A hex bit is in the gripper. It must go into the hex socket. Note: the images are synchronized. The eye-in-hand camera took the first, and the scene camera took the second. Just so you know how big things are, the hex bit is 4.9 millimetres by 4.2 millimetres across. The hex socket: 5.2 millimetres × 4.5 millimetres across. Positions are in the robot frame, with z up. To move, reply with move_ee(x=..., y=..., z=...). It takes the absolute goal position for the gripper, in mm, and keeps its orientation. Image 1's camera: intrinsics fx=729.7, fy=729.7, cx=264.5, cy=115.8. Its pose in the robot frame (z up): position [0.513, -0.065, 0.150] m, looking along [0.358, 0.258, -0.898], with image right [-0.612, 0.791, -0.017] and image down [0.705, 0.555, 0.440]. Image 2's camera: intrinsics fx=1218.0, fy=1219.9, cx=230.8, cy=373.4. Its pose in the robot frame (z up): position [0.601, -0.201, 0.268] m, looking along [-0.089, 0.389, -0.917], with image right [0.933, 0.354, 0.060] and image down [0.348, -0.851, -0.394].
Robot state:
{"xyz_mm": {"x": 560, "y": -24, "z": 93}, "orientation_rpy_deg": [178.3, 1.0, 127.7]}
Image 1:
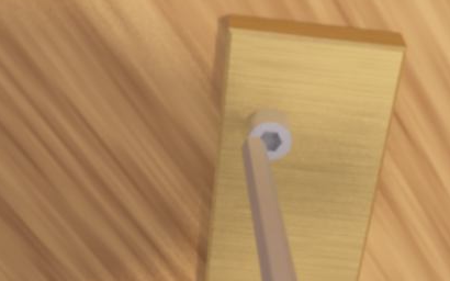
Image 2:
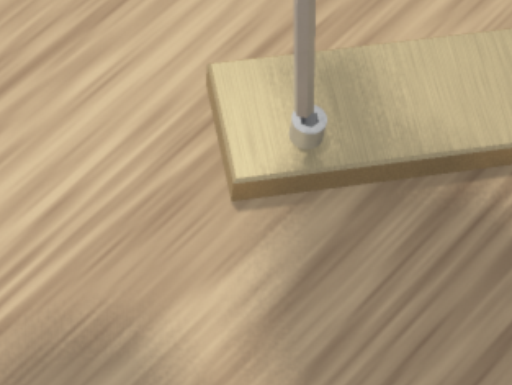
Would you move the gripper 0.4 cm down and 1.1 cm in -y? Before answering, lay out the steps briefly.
Now at {"x": 560, "y": -24, "z": 93}
Move by {"x": 0, "y": -11, "z": -4}
x: 560 + 0 = 560
y: -24 - 11 = -35
z: 93 - 4 = 89
So: move_ee(x=560, y=-35, z=89)
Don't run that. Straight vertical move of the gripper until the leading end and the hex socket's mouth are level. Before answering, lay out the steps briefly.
Now at {"x": 560, "y": -24, "z": 93}
Move by {"x": 0, "y": 0, "z": -9}
x: 560 + 0 = 560
y: -24 + 0 = -24
z: 93 - 9 = 84
So: move_ee(x=560, y=-24, z=84)
